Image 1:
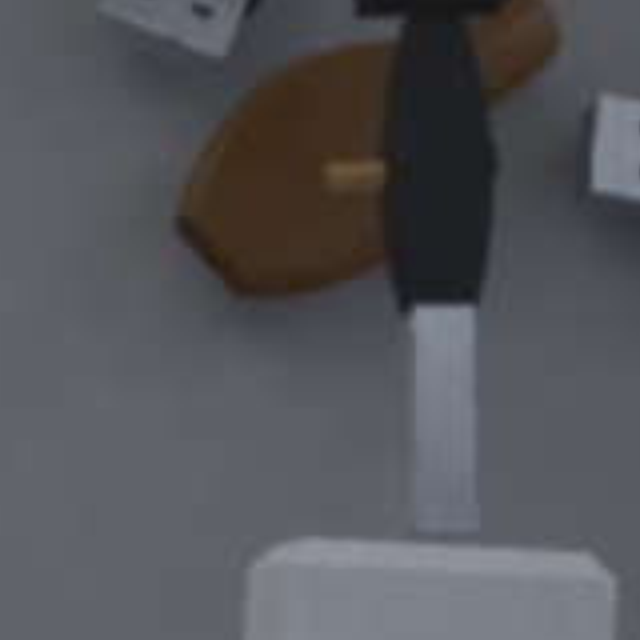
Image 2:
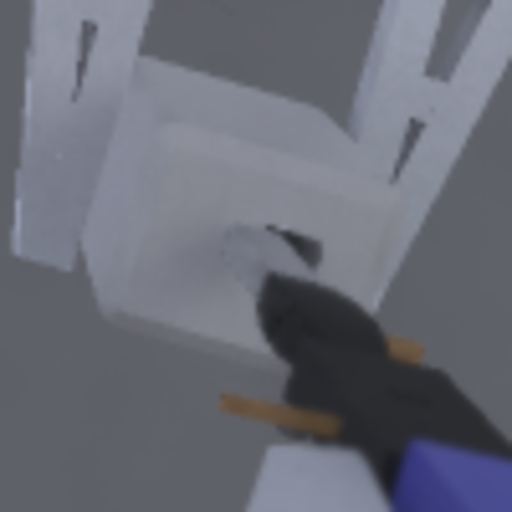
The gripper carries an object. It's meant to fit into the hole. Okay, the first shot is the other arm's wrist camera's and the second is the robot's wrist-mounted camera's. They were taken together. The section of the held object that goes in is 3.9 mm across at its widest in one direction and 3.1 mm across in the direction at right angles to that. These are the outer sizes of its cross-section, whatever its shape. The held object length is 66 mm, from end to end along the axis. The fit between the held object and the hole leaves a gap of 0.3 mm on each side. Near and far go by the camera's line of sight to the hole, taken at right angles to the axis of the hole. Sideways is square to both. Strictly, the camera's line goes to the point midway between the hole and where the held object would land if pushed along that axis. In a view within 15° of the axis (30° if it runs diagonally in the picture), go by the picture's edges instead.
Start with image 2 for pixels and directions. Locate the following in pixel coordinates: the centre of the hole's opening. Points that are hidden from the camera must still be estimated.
[286, 253]
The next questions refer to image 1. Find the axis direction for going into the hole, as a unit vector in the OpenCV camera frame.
[-0.05, 1.00, -0.01]
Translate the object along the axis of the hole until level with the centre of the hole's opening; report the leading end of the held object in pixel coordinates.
[441, 549]
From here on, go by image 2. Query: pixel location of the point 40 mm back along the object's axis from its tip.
[417, 452]
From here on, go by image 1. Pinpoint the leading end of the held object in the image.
[442, 533]
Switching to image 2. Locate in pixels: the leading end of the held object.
[250, 243]
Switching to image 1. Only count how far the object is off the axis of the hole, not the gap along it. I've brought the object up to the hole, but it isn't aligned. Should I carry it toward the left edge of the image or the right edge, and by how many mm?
The left edge, 2.7 mm
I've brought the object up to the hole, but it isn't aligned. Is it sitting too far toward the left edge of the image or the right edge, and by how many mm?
The right edge, 2.7 mm
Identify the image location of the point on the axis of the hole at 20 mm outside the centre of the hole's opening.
[410, 188]
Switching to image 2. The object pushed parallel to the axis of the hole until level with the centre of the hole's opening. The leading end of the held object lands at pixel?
[248, 240]
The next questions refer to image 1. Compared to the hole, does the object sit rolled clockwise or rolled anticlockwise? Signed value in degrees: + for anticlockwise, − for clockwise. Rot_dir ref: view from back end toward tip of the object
1.8
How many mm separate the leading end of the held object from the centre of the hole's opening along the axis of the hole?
0.9 mm
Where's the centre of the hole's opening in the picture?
[392, 547]
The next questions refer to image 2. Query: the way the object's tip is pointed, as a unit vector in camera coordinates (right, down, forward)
[-0.08, -0.22, 0.97]
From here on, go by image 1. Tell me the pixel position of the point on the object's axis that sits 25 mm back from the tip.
[433, 83]
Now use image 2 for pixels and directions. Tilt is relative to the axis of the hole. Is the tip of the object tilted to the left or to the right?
The tip is tilted to the left.
